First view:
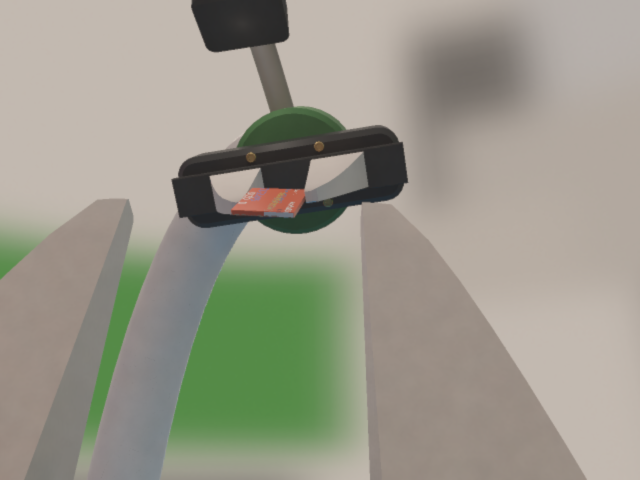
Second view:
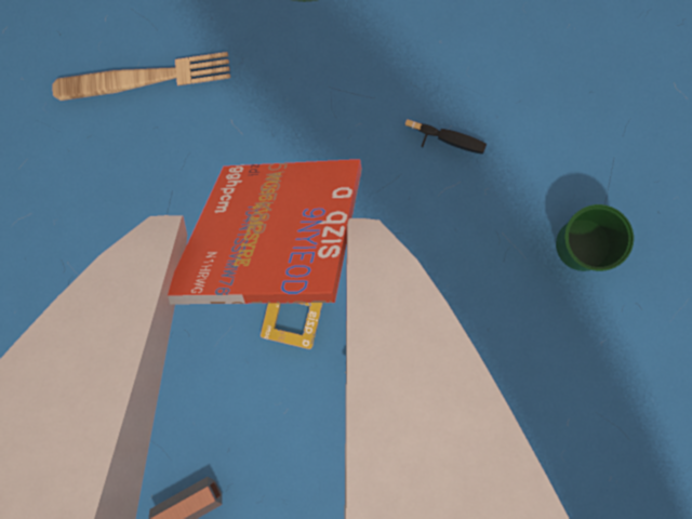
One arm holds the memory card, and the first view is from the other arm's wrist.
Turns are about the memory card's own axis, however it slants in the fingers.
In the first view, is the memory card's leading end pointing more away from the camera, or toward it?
toward

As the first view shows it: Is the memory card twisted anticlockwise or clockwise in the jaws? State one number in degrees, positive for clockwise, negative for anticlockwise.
9
